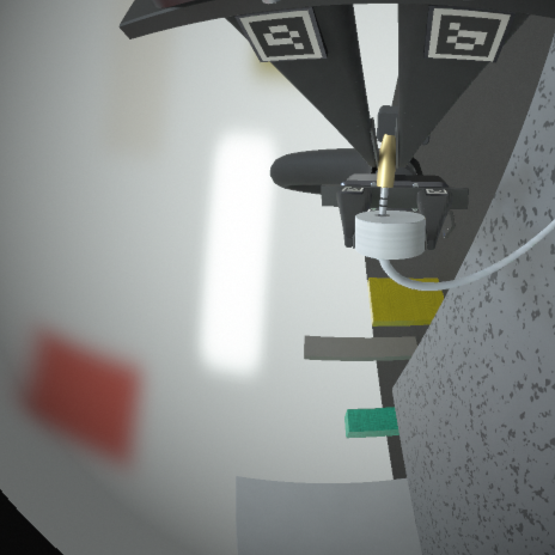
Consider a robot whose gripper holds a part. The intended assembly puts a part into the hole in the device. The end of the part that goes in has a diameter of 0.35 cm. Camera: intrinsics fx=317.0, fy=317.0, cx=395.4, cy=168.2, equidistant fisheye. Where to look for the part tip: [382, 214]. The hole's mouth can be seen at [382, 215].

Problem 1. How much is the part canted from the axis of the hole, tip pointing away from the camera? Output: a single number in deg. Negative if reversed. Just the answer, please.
0.5
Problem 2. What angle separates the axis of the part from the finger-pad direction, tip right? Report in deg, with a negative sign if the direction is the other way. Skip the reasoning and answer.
-4.3
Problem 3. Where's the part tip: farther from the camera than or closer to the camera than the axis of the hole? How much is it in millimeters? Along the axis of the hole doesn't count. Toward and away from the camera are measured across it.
Hard to tell from this view: somewhere between 4.0 mm closer and 10.0 mm farther. A closer look or another angle would help.
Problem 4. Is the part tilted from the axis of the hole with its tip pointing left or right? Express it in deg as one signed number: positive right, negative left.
-4.3
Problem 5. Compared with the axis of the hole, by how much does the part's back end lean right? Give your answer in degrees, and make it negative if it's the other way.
4.3
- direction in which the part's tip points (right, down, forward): [-0.10, 0.99, 0.05]
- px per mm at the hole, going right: 2.1
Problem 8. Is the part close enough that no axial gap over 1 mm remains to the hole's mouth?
yes
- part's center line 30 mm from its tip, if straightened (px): [383, 152]
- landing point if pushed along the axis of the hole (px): [382, 215]
